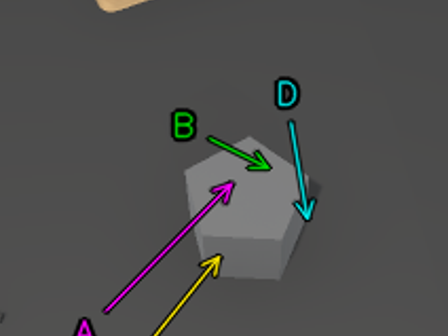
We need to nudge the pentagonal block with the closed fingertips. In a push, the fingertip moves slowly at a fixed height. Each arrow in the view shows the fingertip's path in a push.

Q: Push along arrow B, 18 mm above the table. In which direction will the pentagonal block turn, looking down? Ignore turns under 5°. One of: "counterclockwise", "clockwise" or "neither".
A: clockwise
